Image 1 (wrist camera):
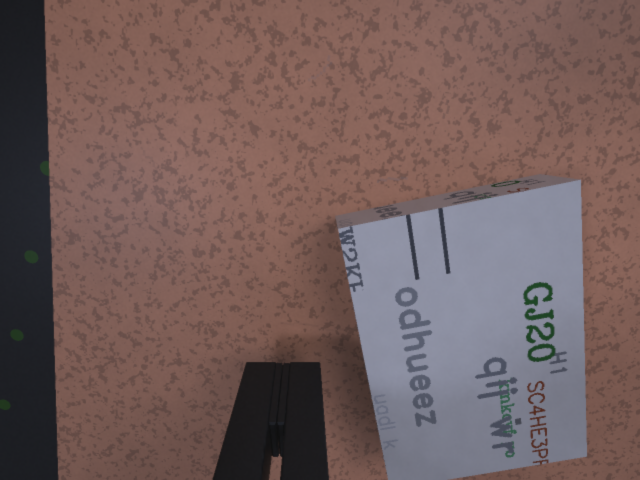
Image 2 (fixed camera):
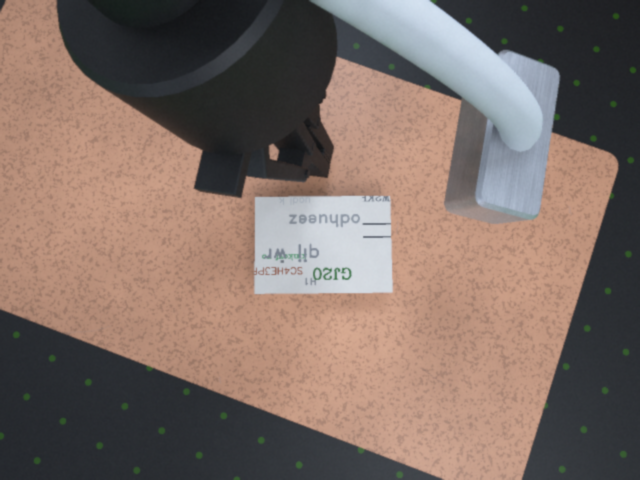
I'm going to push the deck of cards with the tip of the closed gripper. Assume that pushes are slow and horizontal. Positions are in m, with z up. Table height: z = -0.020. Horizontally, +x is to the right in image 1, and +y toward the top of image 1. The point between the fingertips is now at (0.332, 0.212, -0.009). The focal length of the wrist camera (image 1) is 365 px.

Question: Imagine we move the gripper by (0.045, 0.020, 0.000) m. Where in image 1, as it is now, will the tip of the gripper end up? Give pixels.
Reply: (438, 317)

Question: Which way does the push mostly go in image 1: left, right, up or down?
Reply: right

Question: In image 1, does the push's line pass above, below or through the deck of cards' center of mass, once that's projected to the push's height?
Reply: Above it

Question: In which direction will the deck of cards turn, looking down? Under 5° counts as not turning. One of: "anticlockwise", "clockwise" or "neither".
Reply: clockwise

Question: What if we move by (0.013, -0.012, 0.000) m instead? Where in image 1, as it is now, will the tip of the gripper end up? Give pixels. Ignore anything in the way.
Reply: (326, 413)

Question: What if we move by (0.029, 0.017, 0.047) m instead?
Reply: (432, 467)
